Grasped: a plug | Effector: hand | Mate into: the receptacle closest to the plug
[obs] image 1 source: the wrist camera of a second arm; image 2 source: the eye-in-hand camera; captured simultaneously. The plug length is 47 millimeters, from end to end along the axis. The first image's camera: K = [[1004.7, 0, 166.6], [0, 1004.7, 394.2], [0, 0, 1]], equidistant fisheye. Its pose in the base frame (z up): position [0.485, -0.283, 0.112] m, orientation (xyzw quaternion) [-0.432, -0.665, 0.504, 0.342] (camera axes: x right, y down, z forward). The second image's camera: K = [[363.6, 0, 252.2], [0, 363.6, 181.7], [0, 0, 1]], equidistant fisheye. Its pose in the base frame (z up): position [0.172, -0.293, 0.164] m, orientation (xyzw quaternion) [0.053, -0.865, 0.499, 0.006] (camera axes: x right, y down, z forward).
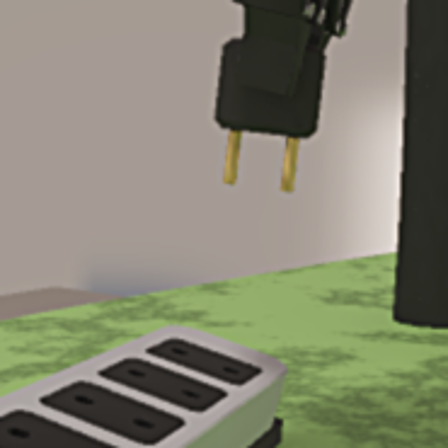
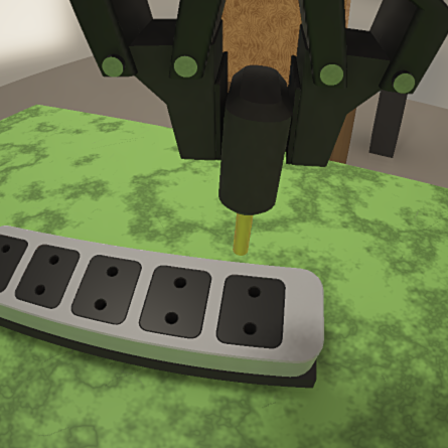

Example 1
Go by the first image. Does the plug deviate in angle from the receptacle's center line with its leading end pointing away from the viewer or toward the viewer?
Toward
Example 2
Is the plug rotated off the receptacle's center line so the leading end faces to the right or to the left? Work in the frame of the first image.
Right
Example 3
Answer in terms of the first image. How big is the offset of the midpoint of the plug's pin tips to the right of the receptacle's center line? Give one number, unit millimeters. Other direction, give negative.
2
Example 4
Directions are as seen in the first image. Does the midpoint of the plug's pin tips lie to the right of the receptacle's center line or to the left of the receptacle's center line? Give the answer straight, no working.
Right
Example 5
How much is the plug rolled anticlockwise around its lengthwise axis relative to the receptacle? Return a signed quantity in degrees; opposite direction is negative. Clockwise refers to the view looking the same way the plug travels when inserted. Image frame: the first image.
3
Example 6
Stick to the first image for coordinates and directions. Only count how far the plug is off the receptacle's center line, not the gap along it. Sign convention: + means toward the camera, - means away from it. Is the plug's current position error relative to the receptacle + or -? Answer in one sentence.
The error is +.
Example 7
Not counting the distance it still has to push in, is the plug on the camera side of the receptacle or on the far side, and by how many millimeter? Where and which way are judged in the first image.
On the camera side, 6 mm.
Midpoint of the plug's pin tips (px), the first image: (257, 188)
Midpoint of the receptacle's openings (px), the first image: (205, 360)
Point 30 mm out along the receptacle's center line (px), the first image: (227, 277)
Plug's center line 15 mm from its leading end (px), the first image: (263, 141)
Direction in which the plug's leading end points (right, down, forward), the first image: [-0.11, 0.97, 0.23]
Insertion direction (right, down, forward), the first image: [-0.23, 0.91, 0.34]
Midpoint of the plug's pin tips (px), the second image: (241, 229)
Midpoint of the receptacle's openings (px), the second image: (252, 309)
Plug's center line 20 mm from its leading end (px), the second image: (248, 175)
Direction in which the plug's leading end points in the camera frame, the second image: [-0.11, 0.82, 0.57]
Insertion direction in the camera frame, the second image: [-0.04, 0.72, 0.69]
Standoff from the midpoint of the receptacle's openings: 62 mm
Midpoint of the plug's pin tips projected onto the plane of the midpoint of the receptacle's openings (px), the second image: (239, 316)
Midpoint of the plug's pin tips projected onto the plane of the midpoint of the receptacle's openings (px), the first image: (210, 367)
